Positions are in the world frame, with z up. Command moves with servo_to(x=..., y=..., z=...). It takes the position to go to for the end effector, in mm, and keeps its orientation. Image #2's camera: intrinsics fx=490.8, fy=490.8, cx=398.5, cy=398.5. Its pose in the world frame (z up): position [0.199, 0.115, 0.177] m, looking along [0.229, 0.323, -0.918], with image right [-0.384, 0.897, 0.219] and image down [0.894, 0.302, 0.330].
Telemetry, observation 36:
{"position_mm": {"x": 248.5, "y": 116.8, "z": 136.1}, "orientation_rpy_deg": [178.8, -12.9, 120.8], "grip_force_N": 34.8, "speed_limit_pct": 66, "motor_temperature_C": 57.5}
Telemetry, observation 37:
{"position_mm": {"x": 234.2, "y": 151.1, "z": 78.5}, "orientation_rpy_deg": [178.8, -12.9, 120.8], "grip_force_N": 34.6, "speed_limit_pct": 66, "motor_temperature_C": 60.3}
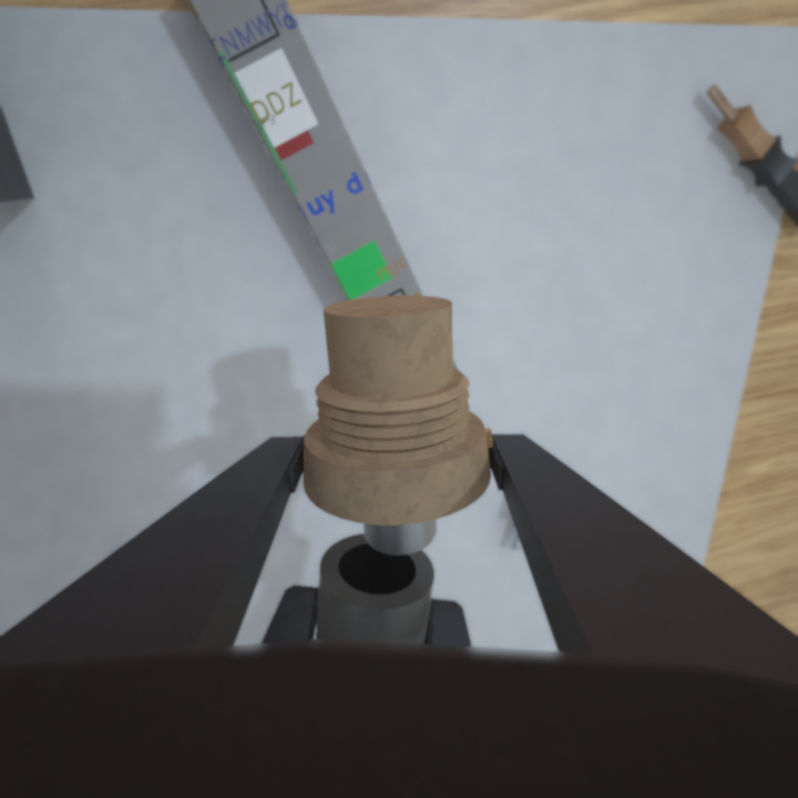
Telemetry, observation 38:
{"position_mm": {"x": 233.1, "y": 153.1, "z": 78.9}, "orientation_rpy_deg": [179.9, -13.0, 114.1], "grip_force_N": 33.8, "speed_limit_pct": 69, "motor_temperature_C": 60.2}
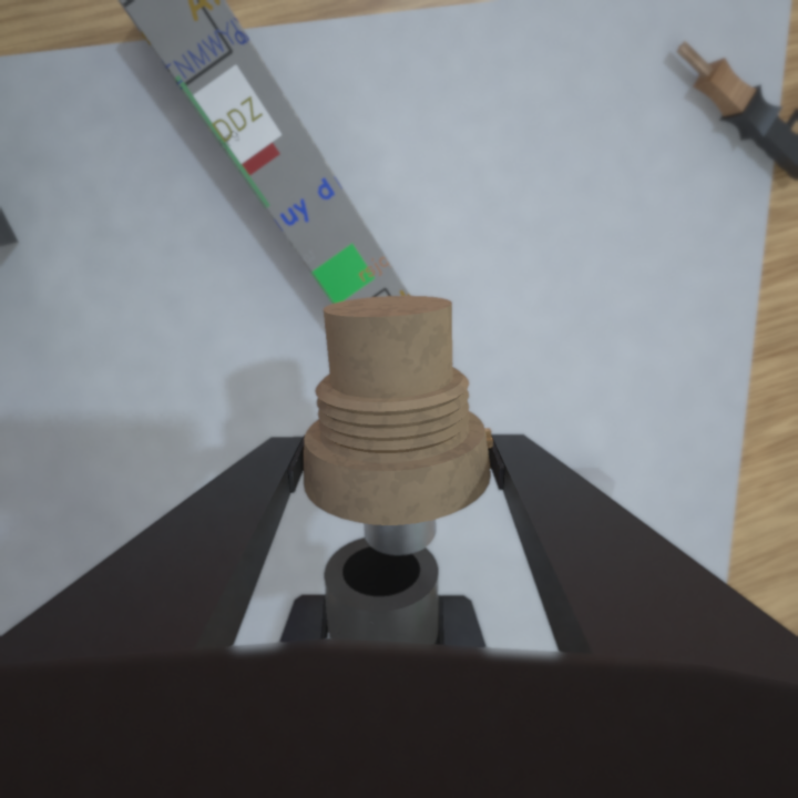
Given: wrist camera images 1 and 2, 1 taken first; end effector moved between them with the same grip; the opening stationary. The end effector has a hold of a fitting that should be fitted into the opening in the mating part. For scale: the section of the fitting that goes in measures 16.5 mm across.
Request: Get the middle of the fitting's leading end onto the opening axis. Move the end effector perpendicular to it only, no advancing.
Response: servo_to(x=235.1, y=148.7, z=80.0)
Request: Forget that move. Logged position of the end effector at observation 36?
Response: {"x": 248.5, "y": 116.8, "z": 136.1}
